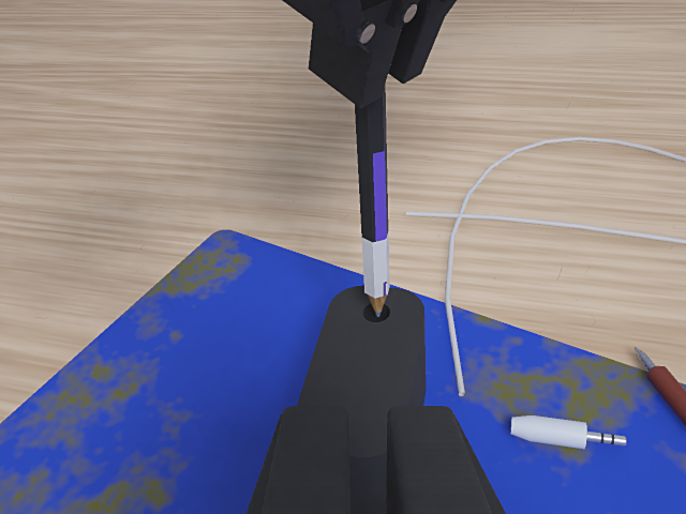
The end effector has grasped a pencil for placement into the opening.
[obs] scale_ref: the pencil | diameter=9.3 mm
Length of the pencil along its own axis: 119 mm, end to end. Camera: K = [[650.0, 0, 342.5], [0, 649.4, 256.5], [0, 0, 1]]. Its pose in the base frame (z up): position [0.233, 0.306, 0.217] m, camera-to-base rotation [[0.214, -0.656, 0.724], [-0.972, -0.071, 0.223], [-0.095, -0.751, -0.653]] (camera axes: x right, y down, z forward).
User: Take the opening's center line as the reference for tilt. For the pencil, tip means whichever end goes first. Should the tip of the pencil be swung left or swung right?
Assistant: It should be swung right.

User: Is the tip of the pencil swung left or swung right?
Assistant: It's swung left.

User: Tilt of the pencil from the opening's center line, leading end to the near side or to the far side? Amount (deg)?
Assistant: near side, 2.1 degrees

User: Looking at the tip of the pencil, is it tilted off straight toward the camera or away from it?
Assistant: Toward

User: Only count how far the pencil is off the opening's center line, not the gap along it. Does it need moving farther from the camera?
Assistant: Yes.

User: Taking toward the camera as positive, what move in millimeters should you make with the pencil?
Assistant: -2.2 mm

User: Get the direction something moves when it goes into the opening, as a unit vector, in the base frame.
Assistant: [0.00, 0.00, -1.00]

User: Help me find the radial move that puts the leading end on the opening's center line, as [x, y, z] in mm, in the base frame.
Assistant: [2.0, 1.1, 0.0]

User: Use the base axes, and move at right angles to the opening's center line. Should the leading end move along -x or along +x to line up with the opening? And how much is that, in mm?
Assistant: +x, 2.0 mm
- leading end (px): (378, 316)
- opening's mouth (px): (376, 312)
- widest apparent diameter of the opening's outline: 27 px
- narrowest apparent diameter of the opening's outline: 20 px
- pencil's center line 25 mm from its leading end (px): (376, 263)
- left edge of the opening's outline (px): (362, 313)
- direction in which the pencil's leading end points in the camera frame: [0.06, 0.78, 0.63]
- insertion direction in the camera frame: [0.09, 0.75, 0.65]

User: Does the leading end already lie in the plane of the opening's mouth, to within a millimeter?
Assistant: yes
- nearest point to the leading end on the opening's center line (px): (376, 311)
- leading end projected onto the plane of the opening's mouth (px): (378, 316)
